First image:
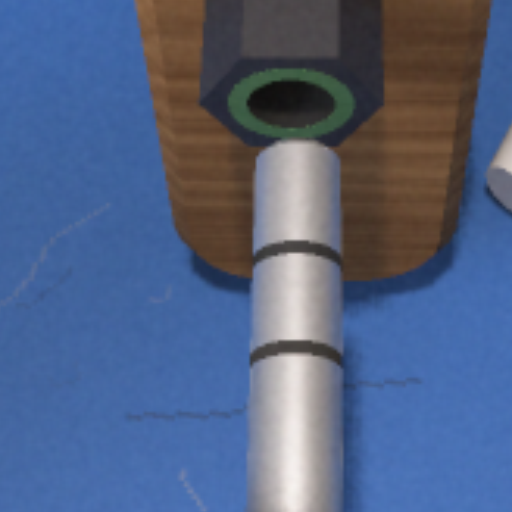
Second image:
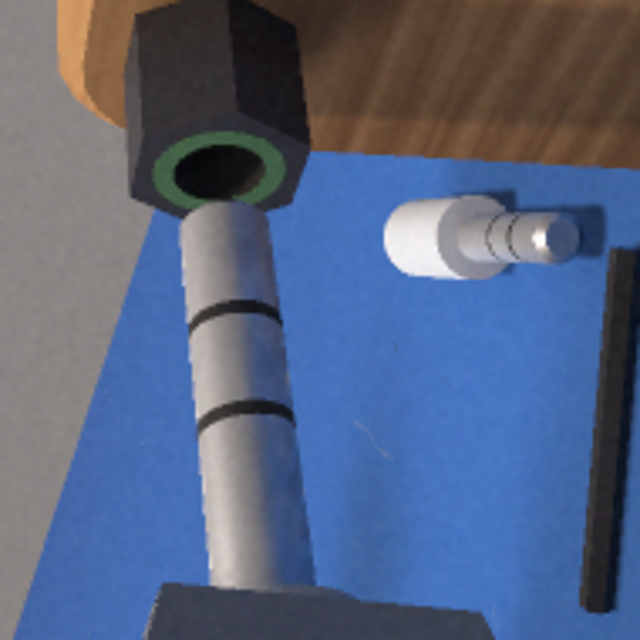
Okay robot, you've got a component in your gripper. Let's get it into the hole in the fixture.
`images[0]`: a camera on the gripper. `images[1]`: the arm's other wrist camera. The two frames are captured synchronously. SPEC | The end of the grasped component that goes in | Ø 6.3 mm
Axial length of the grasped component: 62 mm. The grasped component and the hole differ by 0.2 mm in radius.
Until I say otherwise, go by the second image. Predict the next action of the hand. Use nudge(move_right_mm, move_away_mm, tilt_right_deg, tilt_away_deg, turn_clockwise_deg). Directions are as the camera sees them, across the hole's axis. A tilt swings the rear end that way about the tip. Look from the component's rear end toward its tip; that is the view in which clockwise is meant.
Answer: nudge(0.0, 0.6, -1, 0, 0)

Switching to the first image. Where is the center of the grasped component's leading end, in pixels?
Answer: (298, 152)

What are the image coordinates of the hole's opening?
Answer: (291, 104)

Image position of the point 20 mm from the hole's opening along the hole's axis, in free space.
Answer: (286, 345)

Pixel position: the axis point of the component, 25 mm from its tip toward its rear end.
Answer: (294, 478)

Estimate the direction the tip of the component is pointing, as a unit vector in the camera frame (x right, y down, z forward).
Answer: [0.00, -0.85, 0.52]

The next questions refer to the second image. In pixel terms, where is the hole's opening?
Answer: (219, 172)

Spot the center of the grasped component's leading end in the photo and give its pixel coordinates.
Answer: (223, 217)

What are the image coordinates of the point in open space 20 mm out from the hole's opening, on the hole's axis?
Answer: (240, 416)

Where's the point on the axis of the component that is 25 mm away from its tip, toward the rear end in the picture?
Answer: (259, 546)

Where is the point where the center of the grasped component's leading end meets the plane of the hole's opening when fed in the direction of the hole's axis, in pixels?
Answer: (219, 167)

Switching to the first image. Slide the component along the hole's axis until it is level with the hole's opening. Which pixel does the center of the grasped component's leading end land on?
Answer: (299, 103)
